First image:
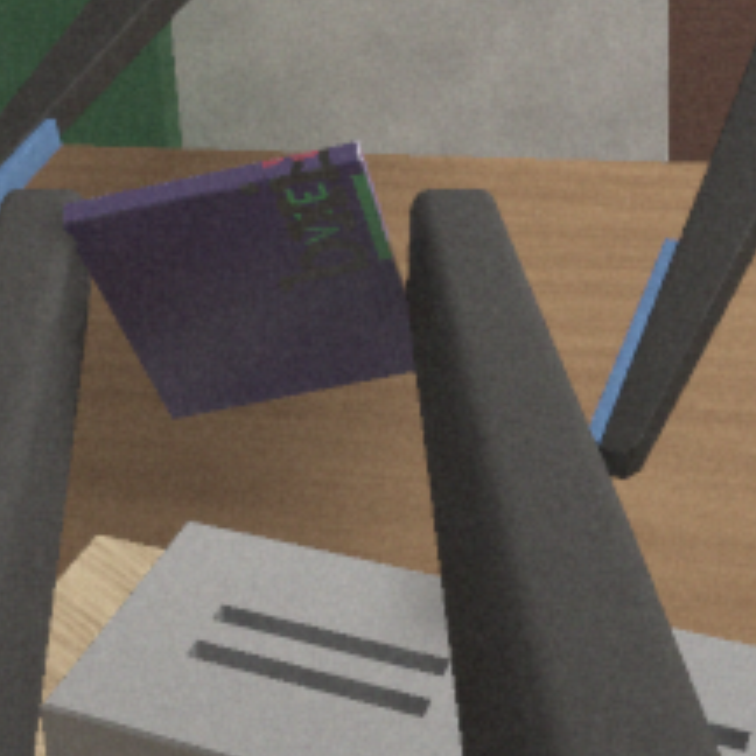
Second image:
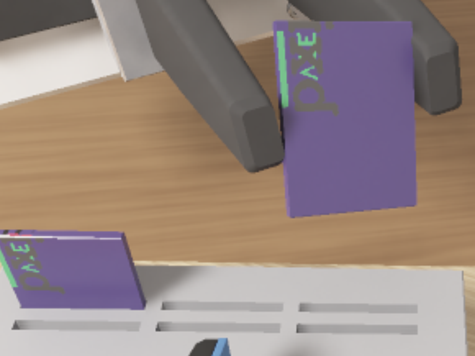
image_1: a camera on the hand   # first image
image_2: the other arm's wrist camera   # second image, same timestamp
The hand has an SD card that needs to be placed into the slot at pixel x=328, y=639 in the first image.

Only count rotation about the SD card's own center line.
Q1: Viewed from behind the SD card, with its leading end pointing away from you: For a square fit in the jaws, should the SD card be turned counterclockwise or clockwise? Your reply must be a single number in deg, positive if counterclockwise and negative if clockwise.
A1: -5
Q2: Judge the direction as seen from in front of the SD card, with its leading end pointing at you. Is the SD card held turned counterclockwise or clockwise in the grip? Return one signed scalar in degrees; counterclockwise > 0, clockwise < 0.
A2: -5
